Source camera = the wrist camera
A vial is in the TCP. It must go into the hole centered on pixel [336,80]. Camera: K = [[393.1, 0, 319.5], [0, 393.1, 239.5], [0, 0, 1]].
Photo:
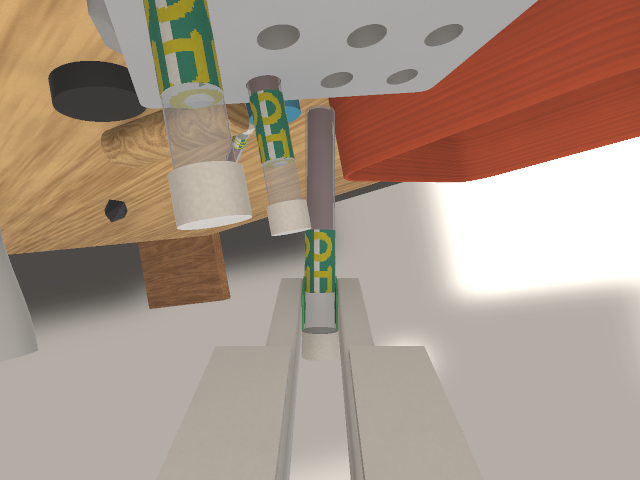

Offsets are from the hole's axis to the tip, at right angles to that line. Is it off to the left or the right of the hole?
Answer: left
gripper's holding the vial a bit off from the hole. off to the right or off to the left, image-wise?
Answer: to the left
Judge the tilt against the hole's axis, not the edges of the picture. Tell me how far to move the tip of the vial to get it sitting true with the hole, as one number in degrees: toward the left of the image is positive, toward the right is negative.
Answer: 11°
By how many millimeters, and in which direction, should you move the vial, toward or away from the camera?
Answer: 5.9 mm toward the camera
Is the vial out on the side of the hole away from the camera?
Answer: Yes
